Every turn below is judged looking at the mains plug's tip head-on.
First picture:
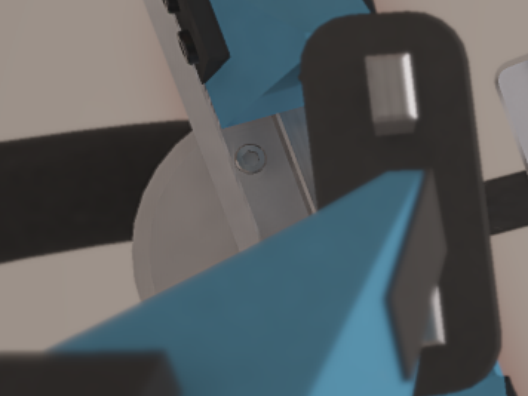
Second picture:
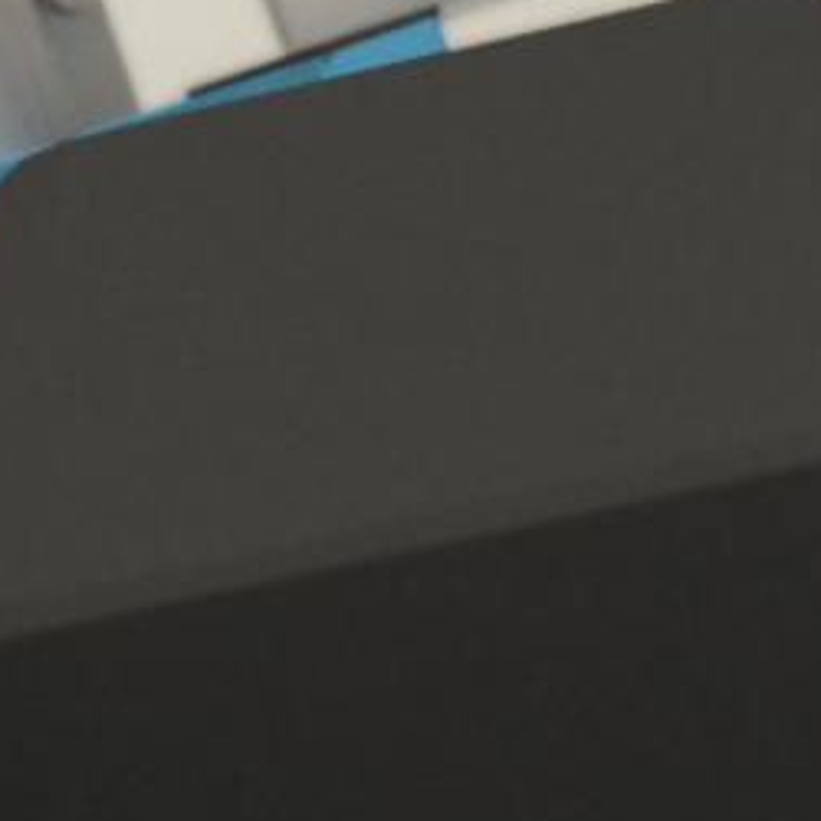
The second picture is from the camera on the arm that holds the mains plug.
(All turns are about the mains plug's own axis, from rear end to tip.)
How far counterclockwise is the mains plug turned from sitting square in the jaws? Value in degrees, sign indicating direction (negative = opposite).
-13

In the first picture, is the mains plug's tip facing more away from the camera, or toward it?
Toward

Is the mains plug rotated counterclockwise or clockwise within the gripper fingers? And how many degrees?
13 deg clockwise

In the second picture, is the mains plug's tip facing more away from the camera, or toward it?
Away
